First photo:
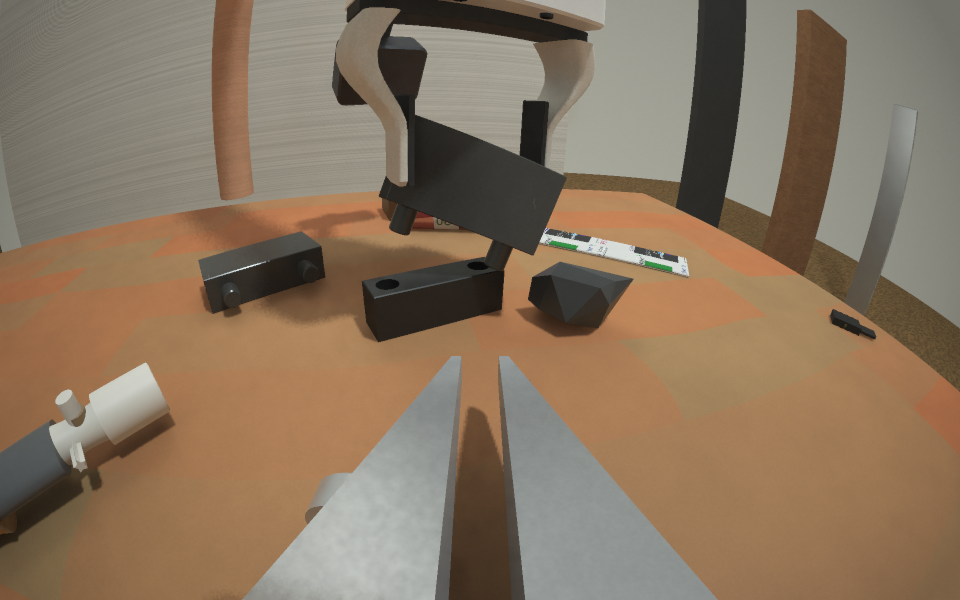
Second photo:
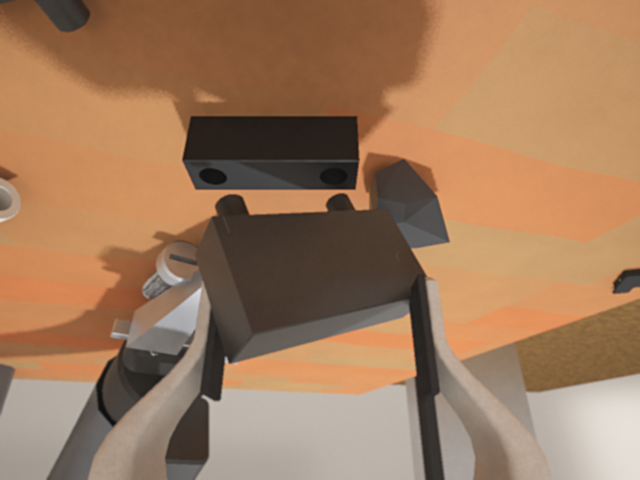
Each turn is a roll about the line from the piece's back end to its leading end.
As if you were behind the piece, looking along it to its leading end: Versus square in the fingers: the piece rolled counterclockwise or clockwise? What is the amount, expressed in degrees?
29° clockwise
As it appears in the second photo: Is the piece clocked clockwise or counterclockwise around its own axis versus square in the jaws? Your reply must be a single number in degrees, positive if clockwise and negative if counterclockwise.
29
